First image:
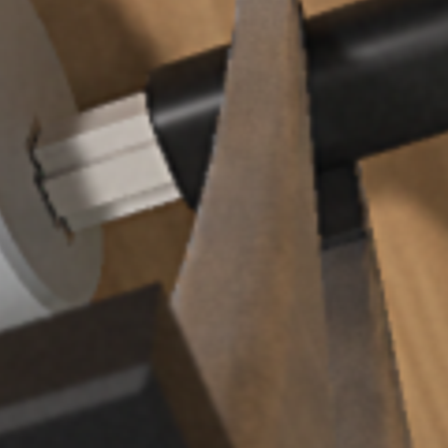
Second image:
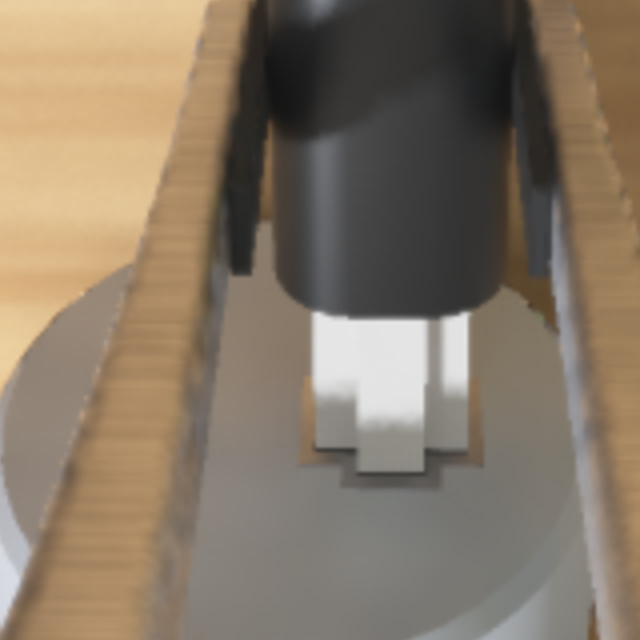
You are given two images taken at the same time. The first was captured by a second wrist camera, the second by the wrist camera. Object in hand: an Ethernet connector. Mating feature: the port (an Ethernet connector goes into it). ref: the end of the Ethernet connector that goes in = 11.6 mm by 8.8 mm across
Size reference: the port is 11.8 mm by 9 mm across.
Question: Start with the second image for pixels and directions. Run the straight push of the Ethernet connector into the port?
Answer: Yes. It's lined up and straight, so slide it straight in.
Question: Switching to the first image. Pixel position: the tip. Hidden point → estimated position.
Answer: (54, 179)
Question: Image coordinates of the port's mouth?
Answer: (53, 179)
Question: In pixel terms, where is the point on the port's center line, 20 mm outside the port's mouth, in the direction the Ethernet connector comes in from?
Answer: (208, 129)
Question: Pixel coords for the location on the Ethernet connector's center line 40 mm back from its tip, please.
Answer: (369, 77)
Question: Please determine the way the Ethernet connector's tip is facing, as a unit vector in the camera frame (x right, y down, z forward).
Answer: [-0.94, 0.31, 0.13]
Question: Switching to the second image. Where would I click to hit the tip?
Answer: (391, 418)
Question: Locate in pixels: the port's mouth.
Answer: (391, 420)
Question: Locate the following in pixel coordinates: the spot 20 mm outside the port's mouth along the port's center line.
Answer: (391, 204)
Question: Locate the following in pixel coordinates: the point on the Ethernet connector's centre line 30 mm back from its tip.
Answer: (390, 87)
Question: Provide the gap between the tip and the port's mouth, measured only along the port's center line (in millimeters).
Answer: 0.2 mm
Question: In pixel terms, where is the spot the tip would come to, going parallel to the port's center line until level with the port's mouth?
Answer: (391, 420)
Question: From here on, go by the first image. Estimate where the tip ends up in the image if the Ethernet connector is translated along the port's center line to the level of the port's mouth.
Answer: (53, 179)
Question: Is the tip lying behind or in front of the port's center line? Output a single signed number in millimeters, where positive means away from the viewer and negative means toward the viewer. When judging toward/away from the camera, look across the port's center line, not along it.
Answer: 0.0
